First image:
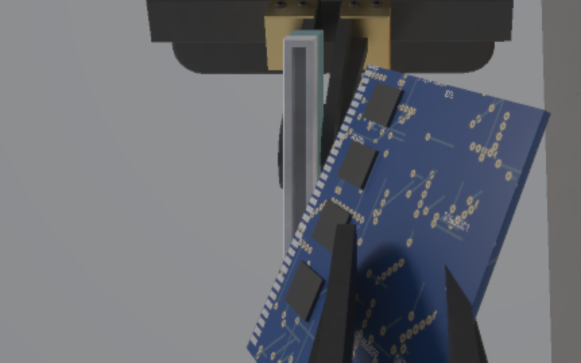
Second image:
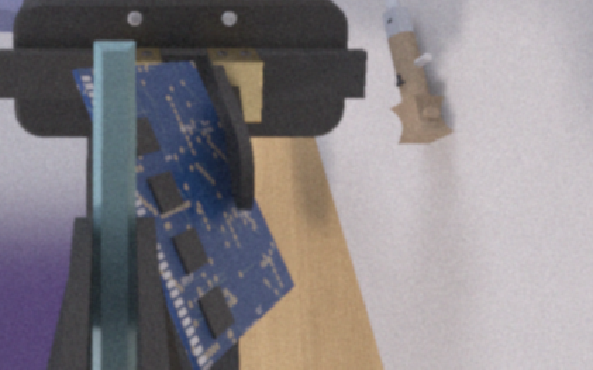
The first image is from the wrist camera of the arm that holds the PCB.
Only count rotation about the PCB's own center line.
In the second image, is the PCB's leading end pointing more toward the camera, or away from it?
Toward

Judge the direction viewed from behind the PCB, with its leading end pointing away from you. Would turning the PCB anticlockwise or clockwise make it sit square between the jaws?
Anticlockwise

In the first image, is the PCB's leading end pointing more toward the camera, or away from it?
Away

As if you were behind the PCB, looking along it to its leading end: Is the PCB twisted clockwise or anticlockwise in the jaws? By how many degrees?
Clockwise, 26 degrees
